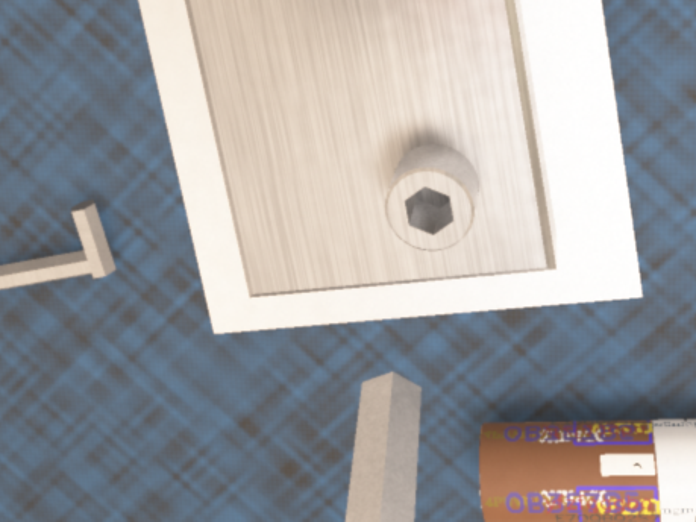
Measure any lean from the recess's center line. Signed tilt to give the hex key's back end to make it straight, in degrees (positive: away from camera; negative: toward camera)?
-8°
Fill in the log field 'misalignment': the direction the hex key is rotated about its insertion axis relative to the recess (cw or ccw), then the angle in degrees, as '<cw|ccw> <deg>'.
cw 15
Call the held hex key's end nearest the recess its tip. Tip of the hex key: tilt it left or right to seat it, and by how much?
Right by 7°
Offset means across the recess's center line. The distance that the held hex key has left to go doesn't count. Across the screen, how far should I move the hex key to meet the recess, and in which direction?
1 mm to the left
